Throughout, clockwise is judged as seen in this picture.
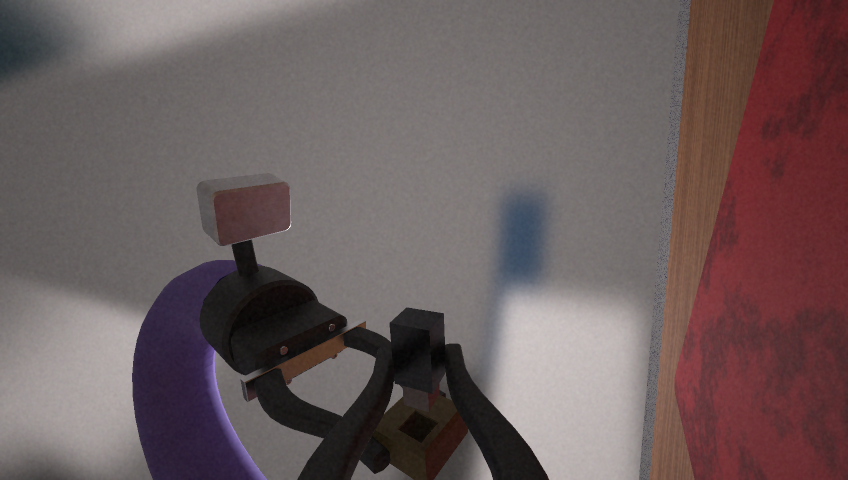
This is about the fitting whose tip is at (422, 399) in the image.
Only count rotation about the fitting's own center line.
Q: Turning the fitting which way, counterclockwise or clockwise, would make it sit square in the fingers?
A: counterclockwise

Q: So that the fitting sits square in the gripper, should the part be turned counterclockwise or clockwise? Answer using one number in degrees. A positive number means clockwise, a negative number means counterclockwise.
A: -26
